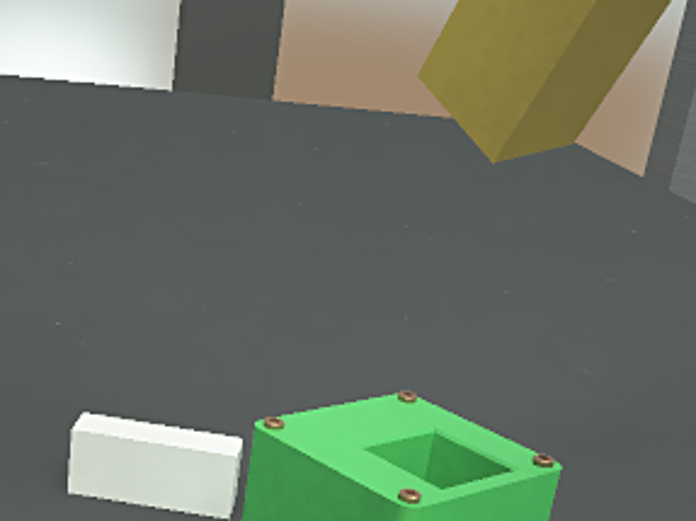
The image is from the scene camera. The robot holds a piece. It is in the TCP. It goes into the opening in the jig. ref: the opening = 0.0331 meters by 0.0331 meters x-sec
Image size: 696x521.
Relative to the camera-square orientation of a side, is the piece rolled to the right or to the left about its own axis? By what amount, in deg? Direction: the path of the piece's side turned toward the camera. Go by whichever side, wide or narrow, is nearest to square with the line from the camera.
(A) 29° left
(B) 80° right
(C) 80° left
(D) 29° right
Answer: A

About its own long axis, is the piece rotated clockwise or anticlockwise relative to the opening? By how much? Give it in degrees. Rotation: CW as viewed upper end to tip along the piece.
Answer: anticlockwise, 3°

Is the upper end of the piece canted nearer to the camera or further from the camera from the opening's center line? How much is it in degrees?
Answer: nearer, 24°

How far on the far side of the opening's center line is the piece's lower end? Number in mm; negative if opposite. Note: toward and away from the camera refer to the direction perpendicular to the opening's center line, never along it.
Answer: -1

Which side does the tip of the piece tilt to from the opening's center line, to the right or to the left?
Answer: left

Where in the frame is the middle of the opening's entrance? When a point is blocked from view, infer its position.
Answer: [438, 457]

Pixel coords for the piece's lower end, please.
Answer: [496, 110]

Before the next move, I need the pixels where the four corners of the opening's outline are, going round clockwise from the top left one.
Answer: [360, 445], [434, 429], [516, 468], [441, 487]

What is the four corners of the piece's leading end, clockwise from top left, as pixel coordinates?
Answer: [416, 75], [499, 61], [573, 143], [492, 163]

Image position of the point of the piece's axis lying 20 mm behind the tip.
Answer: [534, 47]

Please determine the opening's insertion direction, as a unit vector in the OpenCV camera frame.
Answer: [-0.12, 0.88, 0.46]

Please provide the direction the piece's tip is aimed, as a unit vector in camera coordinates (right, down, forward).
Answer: [-0.34, 0.53, 0.78]

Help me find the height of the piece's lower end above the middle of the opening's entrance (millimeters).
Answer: 99 mm

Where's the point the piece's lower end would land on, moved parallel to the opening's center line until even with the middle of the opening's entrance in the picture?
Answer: [427, 456]

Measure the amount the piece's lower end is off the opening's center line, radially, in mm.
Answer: 4 mm
